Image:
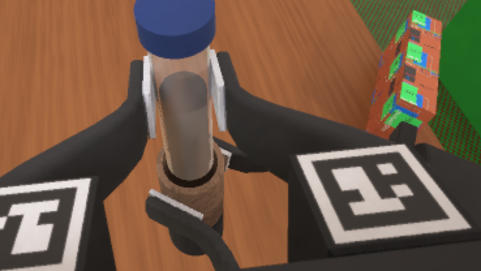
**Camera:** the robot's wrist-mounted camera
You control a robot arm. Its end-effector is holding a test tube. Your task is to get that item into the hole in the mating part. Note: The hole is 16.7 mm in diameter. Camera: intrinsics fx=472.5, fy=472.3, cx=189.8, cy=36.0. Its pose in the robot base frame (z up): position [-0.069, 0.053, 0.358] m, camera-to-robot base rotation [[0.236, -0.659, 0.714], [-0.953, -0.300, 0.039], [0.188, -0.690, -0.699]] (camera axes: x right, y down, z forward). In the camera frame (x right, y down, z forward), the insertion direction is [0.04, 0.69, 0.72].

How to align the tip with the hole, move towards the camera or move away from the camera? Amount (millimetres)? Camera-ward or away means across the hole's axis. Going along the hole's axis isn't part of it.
1.2 mm away

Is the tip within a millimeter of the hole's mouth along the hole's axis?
no

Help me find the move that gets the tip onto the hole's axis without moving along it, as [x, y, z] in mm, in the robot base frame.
[1.1, 0.5, 0.0]
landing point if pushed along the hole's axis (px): x=190, y=165
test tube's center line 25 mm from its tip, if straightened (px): x=185, y=111
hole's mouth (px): x=190, y=161

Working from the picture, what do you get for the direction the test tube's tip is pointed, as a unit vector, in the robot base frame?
[0.07, -0.23, -0.97]
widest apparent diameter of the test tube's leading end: 42 px
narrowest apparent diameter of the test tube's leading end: 37 px
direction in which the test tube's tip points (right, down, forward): [0.05, 0.69, 0.72]
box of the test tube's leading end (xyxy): [169, 142, 211, 179]
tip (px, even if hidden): x=190, y=160
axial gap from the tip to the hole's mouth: 3.1 mm

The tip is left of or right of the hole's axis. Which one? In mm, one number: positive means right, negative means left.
0.1

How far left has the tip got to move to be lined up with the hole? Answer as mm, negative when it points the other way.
0.1

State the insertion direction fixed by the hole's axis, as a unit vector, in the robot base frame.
[0.07, -0.22, -0.97]
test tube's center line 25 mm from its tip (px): x=185, y=111
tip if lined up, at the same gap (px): x=189, y=156
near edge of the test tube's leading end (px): x=192, y=179
